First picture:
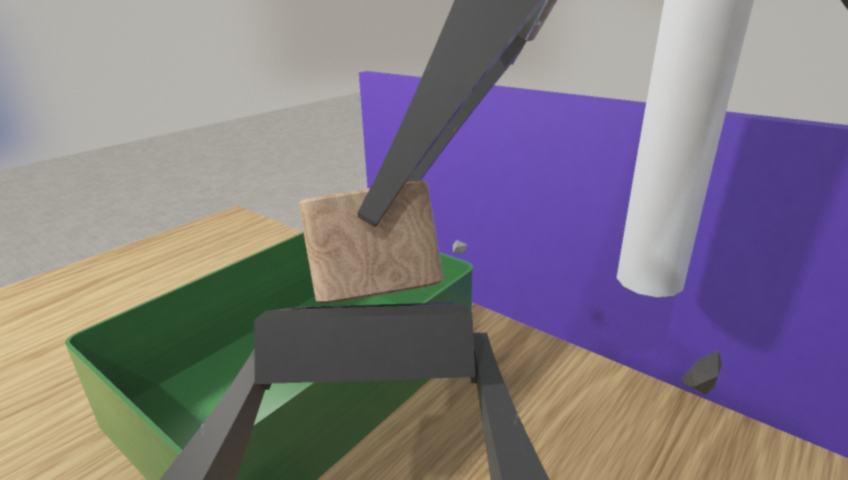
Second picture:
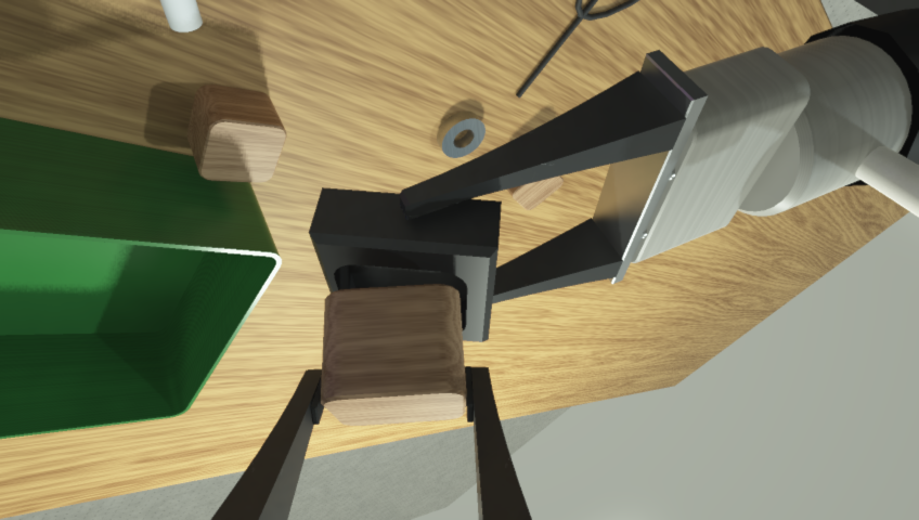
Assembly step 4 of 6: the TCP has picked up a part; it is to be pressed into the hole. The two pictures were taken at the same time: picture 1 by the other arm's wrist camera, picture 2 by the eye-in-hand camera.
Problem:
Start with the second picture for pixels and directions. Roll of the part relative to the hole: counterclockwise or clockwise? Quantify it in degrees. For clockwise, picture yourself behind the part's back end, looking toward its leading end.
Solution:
0.0 degrees
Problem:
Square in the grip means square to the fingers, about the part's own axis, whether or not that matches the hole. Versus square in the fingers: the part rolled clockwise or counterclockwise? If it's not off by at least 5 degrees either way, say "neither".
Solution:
neither
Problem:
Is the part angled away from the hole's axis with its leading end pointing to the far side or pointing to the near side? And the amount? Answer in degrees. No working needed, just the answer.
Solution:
Near side, 6.3 degrees
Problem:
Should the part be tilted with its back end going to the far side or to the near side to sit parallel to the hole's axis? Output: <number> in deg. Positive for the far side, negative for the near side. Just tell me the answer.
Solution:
-6.3
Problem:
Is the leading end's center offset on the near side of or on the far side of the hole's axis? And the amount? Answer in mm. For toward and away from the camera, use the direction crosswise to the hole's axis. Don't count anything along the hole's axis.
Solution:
Near side, 6.0 mm
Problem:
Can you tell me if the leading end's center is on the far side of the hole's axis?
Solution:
No
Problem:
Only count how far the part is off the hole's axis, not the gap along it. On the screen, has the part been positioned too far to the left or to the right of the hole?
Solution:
It has been positioned too far to the left.
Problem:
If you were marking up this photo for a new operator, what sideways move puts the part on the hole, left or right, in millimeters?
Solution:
Right, 1.8 mm
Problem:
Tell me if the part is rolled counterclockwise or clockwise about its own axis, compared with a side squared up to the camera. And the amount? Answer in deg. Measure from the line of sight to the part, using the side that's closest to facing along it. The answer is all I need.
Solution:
Counterclockwise, 5.1 degrees
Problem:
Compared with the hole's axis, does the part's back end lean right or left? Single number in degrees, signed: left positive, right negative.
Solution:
-10.3
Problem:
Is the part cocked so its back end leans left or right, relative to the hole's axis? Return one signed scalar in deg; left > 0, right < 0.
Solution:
-10.3
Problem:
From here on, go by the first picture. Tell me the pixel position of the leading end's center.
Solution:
(382, 285)
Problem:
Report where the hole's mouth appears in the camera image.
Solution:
(364, 305)
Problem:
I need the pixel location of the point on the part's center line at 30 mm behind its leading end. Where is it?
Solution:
(367, 196)
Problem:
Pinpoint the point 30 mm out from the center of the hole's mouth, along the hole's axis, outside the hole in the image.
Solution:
(362, 215)
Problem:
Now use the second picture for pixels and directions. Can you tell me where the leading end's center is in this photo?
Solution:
(396, 310)
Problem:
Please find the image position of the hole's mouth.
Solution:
(403, 303)
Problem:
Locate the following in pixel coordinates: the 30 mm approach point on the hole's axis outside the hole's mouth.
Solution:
(388, 388)
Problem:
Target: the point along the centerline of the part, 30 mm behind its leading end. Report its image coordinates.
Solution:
(398, 406)
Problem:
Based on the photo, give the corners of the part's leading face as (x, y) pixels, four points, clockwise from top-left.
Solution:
(323, 290), (456, 282), (456, 326), (347, 333)
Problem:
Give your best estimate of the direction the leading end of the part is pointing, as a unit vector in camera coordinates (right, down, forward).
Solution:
[-0.07, -0.89, 0.44]
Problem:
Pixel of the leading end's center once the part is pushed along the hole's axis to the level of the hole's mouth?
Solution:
(399, 293)
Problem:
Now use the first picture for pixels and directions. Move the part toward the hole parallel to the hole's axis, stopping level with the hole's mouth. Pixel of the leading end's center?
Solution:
(383, 305)
